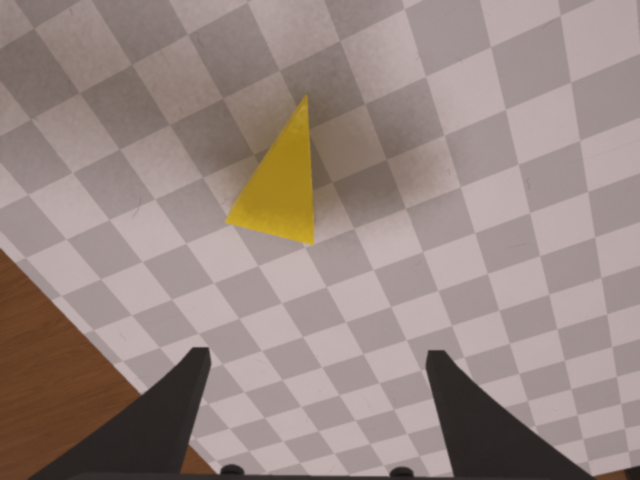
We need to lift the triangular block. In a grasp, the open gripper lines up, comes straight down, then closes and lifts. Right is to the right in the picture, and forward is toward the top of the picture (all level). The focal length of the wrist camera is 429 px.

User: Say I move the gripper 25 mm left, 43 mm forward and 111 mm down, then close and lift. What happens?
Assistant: It's held firmly, and lifts cleanly.

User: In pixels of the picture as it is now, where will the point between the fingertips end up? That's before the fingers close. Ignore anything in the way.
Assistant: (270, 129)

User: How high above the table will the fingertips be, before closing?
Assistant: 17 mm

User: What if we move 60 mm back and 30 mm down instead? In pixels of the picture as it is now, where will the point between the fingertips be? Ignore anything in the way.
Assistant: (319, 404)

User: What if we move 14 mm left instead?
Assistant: (275, 356)

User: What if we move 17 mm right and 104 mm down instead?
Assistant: (352, 213)

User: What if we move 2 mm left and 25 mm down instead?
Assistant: (313, 306)

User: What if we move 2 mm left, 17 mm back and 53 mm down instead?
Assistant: (315, 298)

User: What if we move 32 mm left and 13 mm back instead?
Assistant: (222, 383)

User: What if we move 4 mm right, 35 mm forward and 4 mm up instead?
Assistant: (334, 274)

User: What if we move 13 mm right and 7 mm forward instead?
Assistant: (359, 341)
